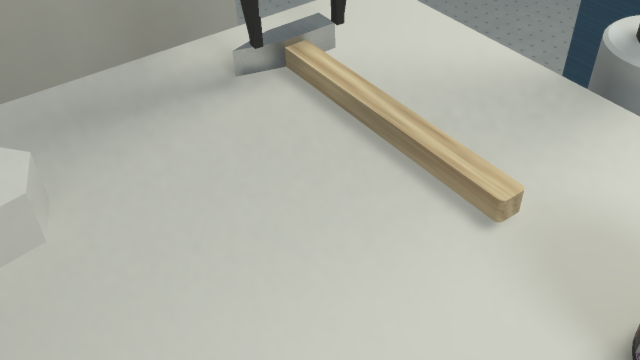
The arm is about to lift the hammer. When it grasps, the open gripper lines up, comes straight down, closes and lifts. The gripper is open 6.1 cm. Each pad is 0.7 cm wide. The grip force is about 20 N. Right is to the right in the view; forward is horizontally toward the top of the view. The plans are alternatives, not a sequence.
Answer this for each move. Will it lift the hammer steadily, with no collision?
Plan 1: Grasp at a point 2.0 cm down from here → Yes
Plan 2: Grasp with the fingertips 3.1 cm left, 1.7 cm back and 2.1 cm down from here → No
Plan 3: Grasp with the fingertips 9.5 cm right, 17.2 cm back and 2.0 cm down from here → No
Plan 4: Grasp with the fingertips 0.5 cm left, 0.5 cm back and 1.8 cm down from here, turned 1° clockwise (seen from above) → Yes
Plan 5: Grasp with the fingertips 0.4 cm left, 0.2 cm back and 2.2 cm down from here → Yes
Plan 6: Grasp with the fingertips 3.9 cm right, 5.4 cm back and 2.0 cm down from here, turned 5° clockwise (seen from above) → No
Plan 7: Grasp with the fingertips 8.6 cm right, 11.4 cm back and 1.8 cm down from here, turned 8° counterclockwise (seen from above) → No
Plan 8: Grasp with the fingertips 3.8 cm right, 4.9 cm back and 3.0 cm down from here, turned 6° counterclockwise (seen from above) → No
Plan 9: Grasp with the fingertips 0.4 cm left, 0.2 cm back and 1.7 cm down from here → Yes
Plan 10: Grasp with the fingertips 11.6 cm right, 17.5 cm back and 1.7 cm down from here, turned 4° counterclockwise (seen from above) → No
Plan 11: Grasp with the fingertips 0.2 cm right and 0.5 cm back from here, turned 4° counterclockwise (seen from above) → No
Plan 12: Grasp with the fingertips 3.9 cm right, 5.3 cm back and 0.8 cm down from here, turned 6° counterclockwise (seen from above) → No
